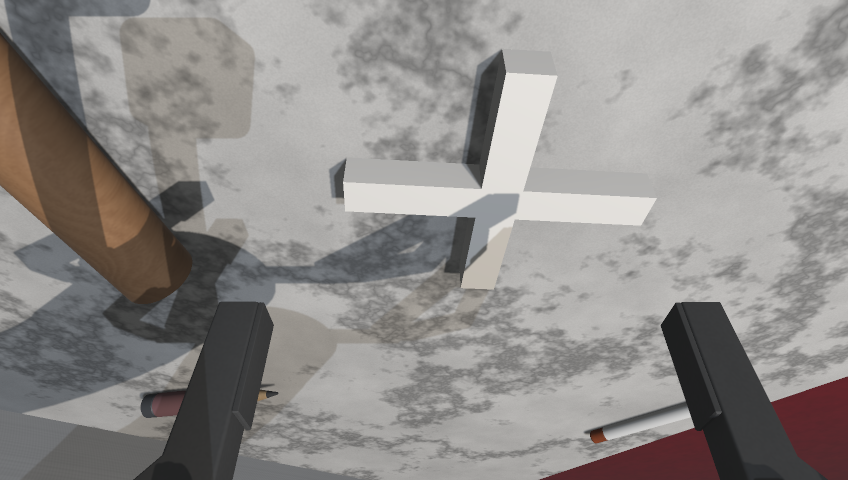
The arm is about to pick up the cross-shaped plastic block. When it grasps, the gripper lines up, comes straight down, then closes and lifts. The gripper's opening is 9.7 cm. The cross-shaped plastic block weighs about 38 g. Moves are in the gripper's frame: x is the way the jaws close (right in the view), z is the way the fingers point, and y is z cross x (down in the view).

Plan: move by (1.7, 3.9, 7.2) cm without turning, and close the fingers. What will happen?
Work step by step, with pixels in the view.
Open fingertips: (372, 208) and (620, 208)
Their height above the table: 0.7 cm
Way in: a finger hits the cross-shaped plastic block at (630, 209).
Answer: A finger hits the cross-shaped plastic block on the way in.
